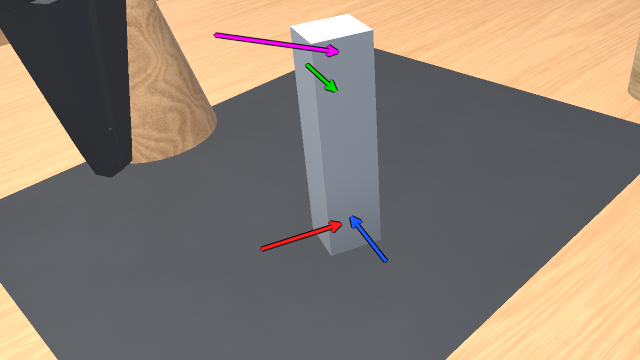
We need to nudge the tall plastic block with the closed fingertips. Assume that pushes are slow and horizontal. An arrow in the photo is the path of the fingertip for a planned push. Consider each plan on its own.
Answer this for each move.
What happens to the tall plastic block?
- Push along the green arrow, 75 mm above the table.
It starts to tip over.
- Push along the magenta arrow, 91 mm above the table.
It starts to tip over.
